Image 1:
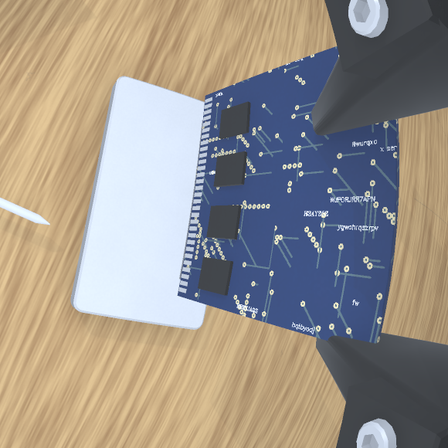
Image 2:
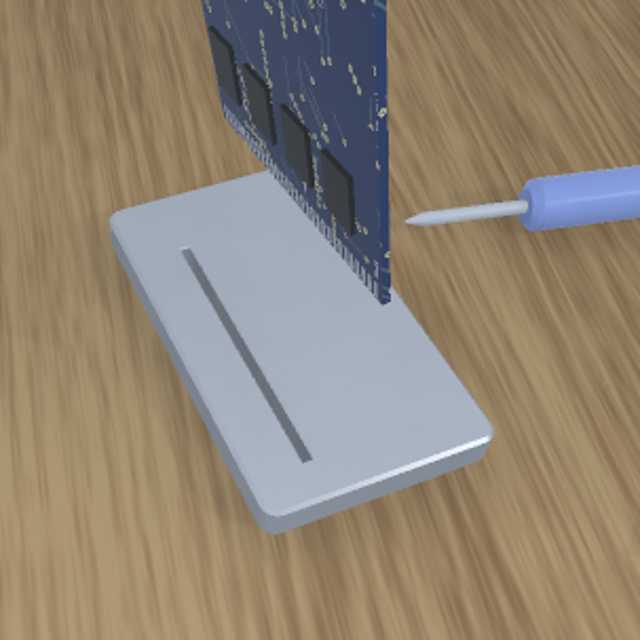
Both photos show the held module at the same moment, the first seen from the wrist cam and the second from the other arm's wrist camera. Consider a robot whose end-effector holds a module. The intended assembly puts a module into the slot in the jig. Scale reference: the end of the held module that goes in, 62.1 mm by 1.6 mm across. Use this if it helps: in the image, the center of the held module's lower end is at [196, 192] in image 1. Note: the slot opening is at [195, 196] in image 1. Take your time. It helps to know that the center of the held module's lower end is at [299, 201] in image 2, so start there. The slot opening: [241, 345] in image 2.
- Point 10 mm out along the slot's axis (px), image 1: [208, 192]
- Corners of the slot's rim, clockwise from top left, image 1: [202, 121], [207, 123], [185, 278], [180, 277]
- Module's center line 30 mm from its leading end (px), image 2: [280, 46]
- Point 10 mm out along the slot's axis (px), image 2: [244, 310]
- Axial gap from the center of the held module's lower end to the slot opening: 27.1 mm
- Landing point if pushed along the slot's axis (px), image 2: [286, 308]
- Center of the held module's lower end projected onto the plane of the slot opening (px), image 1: [161, 204]
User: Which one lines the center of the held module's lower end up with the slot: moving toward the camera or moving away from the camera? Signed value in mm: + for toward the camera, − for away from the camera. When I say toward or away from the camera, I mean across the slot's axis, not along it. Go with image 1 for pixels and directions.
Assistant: -14.5
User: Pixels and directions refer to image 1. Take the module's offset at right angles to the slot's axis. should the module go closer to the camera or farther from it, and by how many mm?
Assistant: farther from the camera, 14.5 mm
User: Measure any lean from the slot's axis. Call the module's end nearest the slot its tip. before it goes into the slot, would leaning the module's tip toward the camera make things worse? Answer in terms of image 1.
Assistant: yes
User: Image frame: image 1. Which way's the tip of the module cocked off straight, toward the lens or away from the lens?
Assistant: Toward
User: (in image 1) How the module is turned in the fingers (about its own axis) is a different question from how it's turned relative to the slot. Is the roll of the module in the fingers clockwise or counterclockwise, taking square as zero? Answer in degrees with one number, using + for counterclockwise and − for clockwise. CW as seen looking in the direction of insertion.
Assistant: -11
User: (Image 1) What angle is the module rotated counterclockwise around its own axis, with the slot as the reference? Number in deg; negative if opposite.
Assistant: 2
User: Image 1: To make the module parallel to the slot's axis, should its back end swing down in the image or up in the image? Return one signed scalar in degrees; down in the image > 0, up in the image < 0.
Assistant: -9
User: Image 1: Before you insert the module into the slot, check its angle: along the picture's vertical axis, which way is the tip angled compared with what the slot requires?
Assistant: Up
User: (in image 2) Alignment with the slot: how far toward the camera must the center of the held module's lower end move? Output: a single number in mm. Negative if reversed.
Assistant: 11.7
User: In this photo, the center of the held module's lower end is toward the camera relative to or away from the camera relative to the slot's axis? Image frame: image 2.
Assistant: Away
